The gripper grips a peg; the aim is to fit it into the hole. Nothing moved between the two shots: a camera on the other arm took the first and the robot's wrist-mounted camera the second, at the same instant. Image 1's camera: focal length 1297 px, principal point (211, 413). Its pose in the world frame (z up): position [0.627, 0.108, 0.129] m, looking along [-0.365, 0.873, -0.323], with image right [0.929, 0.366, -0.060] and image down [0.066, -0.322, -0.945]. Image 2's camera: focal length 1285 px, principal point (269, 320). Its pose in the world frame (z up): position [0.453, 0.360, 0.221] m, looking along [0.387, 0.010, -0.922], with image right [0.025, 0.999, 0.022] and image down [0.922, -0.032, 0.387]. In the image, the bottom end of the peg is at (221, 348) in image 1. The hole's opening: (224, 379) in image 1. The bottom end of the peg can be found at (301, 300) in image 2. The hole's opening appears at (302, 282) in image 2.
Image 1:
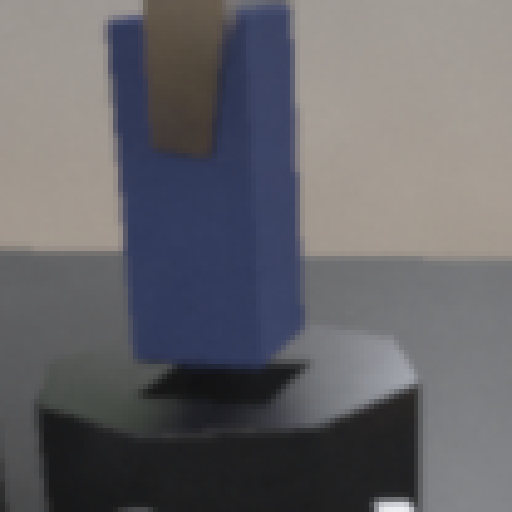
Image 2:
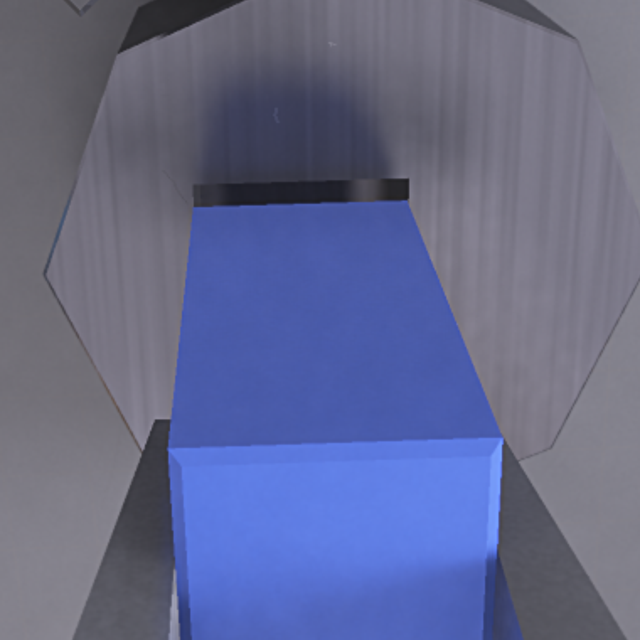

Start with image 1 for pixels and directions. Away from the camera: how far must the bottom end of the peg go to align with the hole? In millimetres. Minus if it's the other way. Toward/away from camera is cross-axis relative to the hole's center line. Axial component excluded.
+0.4
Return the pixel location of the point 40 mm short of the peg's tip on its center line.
(210, 168)
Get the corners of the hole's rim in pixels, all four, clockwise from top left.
(132, 396), (187, 356), (312, 363), (267, 405)
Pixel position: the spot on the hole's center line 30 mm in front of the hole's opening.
(216, 248)
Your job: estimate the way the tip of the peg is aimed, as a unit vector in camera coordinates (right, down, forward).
[0.06, 0.94, 0.32]
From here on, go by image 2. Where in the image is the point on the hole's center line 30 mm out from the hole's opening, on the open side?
(313, 366)
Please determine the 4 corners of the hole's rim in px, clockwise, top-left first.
(192, 184), (409, 178), (405, 374), (202, 380)
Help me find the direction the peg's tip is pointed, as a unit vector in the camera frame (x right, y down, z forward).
[-0.02, -0.39, 0.92]
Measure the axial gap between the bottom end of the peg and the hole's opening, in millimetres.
7.4 mm
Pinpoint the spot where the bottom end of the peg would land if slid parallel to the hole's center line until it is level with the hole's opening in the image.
(299, 281)
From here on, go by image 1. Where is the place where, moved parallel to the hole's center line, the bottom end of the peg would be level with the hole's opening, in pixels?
(223, 380)
